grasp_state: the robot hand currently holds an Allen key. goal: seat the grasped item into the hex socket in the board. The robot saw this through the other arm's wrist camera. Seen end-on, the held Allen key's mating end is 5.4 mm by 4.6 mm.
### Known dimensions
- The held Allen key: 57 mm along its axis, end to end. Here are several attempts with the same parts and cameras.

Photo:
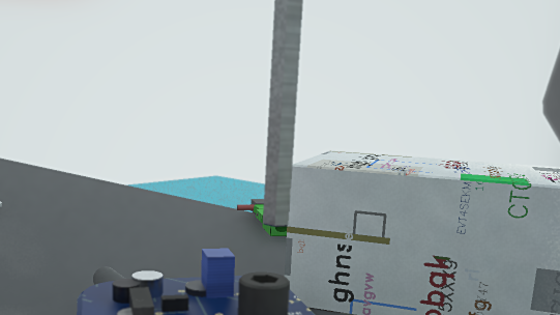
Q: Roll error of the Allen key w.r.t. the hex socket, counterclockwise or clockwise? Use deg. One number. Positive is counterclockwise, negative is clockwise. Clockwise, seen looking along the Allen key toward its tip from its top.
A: 9
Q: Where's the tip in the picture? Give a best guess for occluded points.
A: (275, 223)
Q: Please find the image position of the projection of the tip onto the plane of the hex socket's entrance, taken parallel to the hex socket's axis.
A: (273, 278)
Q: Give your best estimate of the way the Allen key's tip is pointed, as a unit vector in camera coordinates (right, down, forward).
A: [-0.05, 0.97, 0.25]

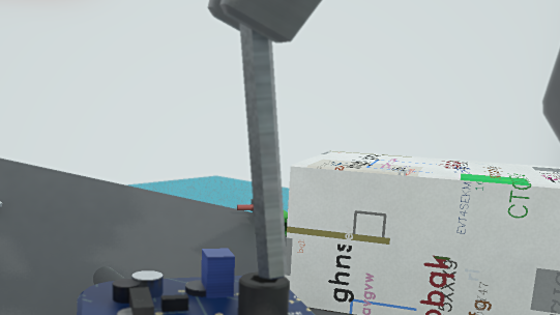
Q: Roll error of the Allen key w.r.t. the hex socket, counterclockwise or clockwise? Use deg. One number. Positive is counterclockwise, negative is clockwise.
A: 0
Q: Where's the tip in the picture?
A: (273, 275)
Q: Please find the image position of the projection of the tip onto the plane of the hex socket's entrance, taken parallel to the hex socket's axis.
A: (272, 287)
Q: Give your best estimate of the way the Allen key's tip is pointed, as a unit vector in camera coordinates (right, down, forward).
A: [0.07, 0.98, 0.20]

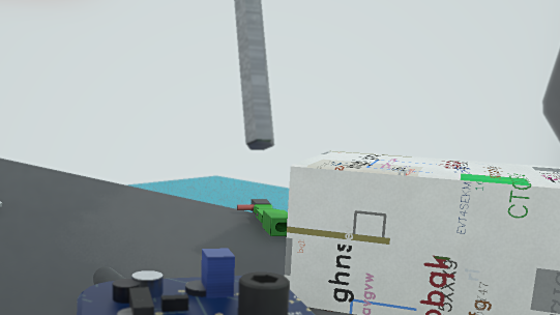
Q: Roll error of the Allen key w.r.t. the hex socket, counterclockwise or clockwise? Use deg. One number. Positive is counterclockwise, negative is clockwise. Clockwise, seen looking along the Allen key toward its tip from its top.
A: 2
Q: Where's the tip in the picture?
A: (260, 146)
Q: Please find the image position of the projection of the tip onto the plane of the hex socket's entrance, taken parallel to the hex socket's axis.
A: (254, 279)
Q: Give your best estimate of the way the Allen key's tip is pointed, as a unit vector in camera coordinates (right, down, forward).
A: [0.08, 0.97, -0.23]
